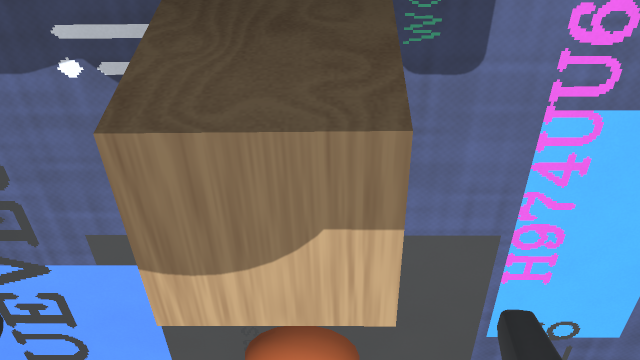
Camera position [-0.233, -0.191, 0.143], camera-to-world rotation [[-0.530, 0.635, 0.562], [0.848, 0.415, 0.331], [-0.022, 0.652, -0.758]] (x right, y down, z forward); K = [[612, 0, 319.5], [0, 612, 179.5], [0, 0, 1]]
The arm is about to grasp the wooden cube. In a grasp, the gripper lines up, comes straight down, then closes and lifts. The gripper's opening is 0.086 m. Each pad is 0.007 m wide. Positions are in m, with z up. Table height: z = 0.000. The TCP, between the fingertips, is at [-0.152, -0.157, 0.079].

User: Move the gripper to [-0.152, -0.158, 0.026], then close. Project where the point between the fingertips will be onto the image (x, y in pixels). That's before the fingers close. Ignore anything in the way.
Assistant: [268, 130]

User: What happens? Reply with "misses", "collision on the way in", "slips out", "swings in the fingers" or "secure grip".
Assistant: secure grip
